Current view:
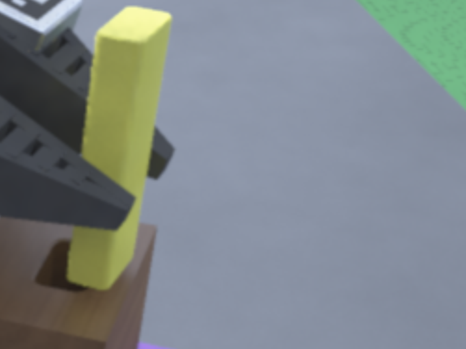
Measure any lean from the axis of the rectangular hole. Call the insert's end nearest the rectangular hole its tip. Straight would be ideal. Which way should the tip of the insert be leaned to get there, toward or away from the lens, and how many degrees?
Away from the lens, 2°
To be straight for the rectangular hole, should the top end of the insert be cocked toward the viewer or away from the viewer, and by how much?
Toward the viewer, 2°
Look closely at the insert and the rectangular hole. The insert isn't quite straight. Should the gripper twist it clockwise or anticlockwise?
anticlockwise
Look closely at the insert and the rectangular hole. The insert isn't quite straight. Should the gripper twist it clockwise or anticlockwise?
anticlockwise
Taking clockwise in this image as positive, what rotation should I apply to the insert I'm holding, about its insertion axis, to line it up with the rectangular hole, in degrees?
-7°
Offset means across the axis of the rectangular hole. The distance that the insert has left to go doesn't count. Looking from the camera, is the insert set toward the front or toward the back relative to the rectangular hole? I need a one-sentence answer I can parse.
It is set toward the front.
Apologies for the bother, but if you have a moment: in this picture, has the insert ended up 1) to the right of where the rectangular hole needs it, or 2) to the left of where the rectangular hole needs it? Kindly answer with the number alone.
1
